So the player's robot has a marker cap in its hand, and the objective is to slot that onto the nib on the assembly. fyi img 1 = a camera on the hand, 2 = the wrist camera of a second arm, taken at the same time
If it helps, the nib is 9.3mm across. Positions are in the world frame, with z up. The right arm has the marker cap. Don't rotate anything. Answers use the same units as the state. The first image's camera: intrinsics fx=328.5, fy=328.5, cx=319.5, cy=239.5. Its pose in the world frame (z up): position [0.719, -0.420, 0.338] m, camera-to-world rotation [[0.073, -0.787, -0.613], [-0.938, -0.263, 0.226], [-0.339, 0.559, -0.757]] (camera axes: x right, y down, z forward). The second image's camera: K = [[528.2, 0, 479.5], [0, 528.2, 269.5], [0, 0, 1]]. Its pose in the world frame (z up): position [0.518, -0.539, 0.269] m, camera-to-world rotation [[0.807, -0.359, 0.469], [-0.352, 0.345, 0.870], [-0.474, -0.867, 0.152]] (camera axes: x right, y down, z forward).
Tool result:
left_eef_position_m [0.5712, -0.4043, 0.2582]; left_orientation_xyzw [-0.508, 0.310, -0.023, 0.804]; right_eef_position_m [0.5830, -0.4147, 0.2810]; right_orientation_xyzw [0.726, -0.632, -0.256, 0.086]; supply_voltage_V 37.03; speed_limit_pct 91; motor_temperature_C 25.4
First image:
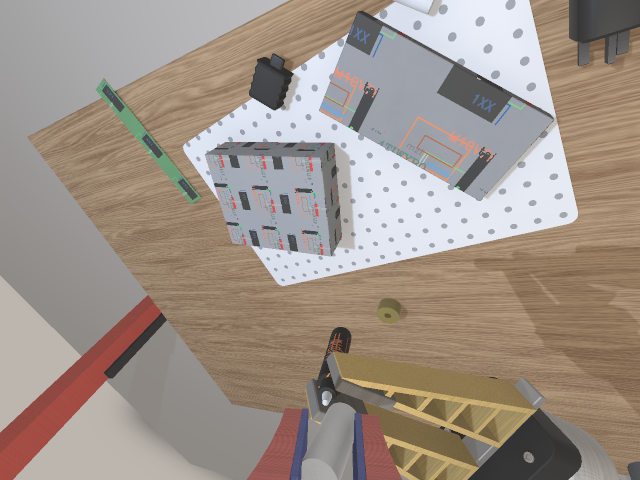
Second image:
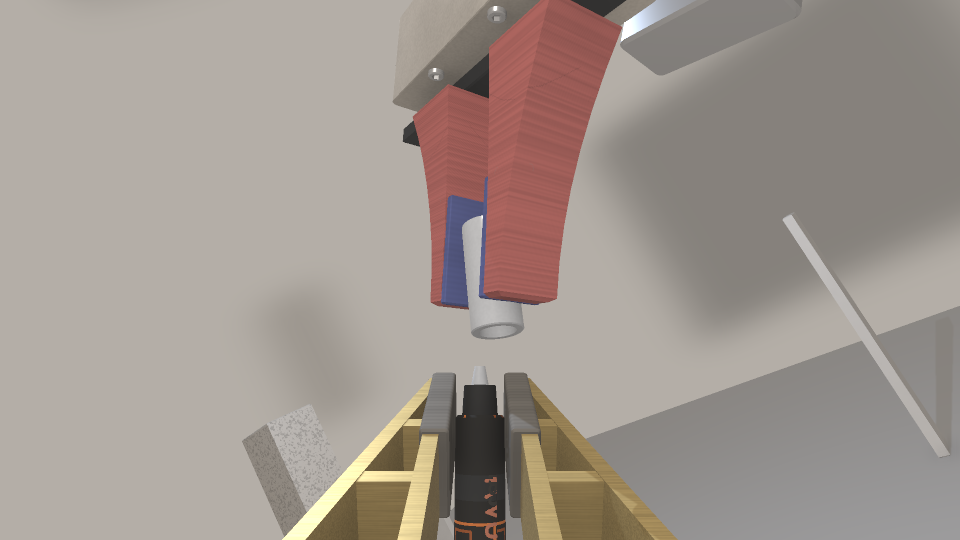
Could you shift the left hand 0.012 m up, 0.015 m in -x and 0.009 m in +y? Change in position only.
[-0.0150, 0.0090, 0.0120]
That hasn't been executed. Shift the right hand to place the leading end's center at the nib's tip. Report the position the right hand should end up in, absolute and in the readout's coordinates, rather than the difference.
[0.5781, -0.4055, 0.2755]
